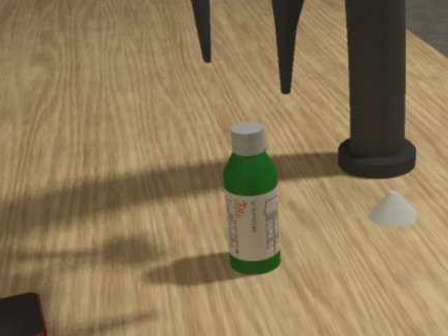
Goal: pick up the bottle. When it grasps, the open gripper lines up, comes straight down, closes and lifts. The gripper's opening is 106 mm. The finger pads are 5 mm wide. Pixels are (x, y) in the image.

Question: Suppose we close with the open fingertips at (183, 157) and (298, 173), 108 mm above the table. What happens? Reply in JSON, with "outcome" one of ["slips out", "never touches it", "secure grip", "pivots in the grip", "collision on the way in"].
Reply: {"outcome": "never touches it"}
